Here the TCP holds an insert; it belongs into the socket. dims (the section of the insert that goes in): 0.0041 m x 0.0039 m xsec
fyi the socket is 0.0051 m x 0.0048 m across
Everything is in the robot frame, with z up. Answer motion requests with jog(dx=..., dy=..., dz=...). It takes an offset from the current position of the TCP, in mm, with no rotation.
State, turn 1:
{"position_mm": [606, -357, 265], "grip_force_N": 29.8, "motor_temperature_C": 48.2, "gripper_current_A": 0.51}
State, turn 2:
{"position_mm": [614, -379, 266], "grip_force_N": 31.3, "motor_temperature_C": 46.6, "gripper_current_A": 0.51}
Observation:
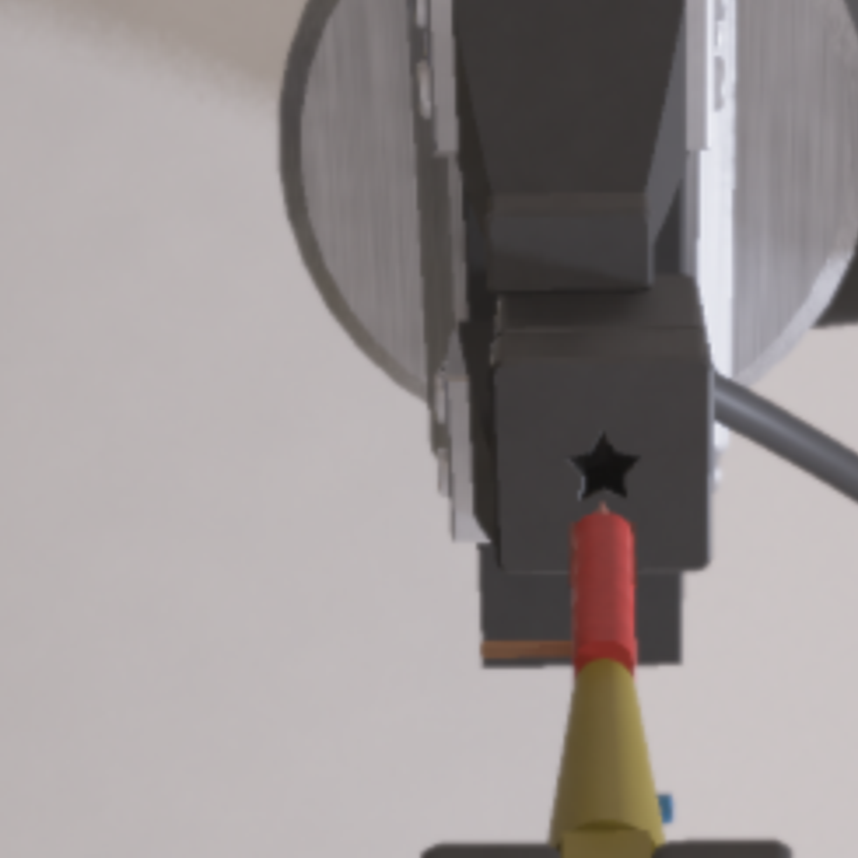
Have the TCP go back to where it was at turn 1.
jog(dx=-8, dy=22, dz=-1)
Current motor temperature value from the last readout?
46.6 C
